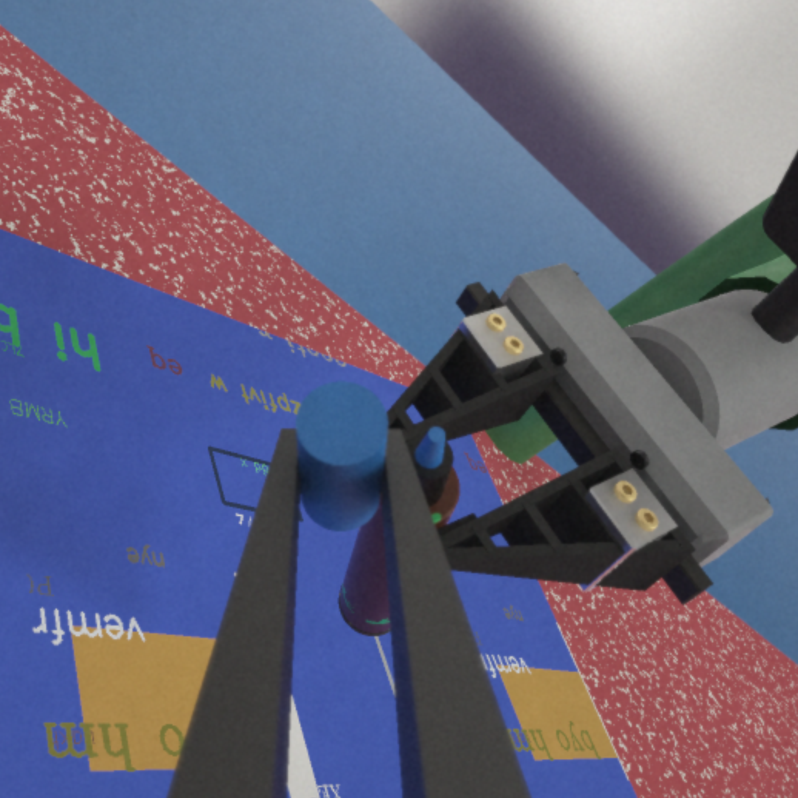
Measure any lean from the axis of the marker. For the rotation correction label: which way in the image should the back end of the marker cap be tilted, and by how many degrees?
Right, 4.3°
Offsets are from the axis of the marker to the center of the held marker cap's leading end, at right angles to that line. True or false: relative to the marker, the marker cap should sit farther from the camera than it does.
True
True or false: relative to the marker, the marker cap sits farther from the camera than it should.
False
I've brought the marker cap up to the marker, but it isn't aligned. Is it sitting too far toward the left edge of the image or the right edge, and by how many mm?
The left edge, 14.8 mm
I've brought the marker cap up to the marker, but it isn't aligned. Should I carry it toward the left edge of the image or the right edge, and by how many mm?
The right edge, 14.8 mm
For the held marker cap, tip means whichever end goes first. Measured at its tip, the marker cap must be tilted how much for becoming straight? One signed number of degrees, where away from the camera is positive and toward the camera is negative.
-2.9°
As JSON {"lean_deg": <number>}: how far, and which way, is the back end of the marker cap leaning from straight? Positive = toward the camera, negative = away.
{"lean_deg": 2.9}
